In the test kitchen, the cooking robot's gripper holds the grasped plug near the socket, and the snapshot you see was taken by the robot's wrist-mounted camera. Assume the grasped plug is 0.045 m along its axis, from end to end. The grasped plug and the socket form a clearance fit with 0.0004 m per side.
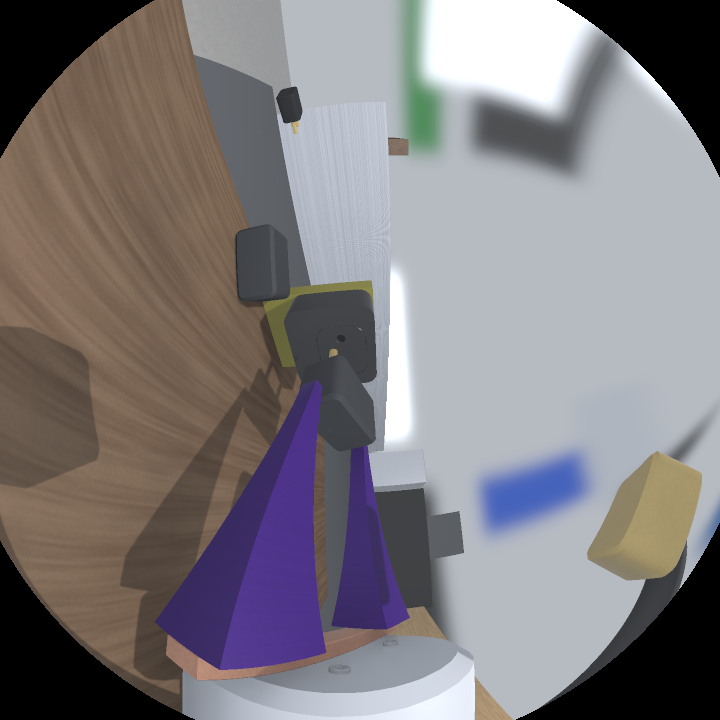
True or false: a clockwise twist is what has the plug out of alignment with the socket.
False
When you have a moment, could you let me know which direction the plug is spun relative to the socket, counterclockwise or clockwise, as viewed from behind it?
Counterclockwise
